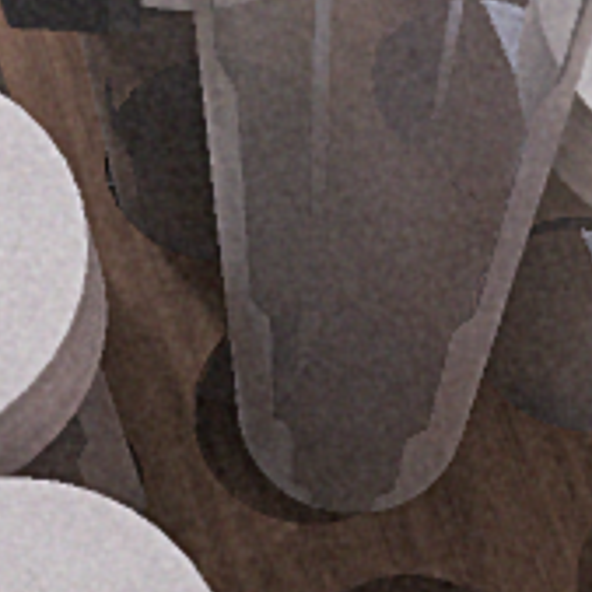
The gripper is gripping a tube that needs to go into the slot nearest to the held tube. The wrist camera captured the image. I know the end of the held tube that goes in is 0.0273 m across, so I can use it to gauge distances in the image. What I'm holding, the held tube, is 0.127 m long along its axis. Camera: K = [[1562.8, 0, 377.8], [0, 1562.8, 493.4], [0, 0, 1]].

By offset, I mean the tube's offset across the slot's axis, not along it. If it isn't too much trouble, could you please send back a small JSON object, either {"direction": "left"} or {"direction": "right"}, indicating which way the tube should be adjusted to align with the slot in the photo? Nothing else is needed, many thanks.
{"direction": "left"}
